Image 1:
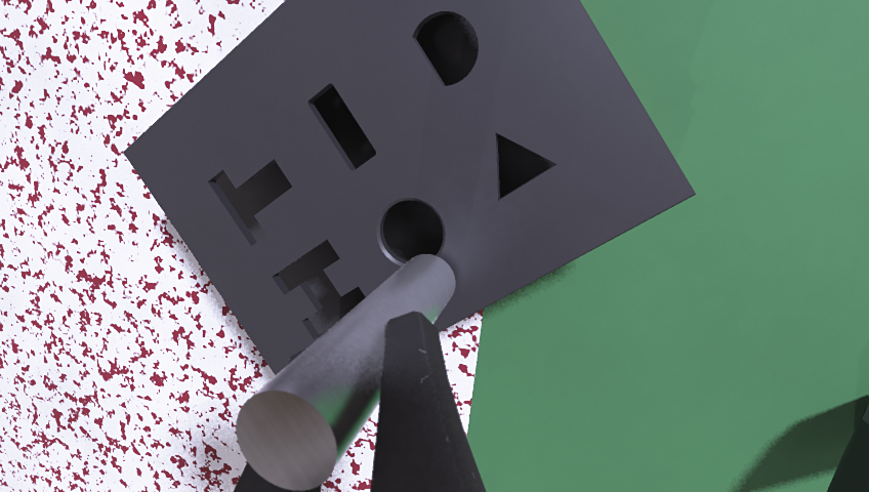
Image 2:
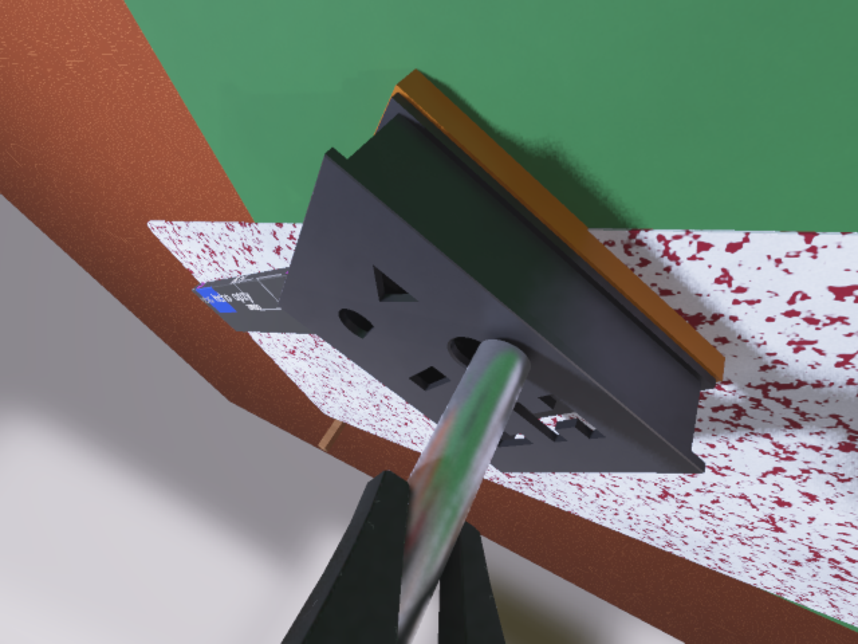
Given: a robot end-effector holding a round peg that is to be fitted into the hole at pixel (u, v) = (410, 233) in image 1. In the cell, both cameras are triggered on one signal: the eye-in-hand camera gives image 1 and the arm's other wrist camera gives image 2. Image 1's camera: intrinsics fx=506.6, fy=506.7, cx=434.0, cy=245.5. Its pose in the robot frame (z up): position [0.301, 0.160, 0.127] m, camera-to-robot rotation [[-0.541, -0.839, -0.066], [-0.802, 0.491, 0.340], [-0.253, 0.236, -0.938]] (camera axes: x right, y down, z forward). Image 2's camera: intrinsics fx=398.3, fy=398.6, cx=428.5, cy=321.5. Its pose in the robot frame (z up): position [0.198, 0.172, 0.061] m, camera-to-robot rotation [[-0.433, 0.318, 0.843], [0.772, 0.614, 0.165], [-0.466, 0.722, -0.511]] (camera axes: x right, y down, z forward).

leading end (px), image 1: (427, 281)
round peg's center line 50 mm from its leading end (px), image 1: (351, 367)
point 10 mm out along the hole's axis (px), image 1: (398, 242)
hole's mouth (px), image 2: (475, 358)
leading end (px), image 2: (504, 357)
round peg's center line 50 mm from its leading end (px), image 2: (417, 538)
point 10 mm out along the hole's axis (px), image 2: (461, 384)
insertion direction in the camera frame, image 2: [0.47, -0.72, 0.51]
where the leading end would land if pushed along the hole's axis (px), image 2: (507, 351)
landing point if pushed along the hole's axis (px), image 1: (430, 279)
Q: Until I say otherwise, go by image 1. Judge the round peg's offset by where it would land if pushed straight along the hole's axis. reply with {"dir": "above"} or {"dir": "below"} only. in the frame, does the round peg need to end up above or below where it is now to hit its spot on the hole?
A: {"dir": "above"}
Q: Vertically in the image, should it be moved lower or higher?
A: Higher
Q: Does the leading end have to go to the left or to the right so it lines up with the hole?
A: left
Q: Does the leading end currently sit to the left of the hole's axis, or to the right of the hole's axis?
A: right
